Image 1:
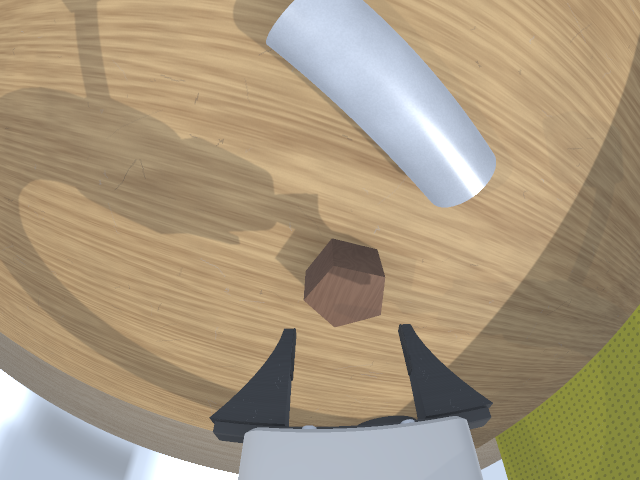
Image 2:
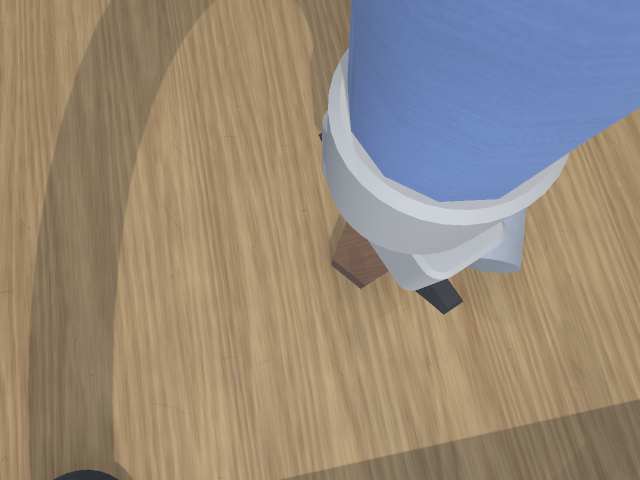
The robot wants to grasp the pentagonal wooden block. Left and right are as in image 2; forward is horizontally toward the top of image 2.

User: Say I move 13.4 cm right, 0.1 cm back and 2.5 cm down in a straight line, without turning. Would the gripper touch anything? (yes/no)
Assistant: yes
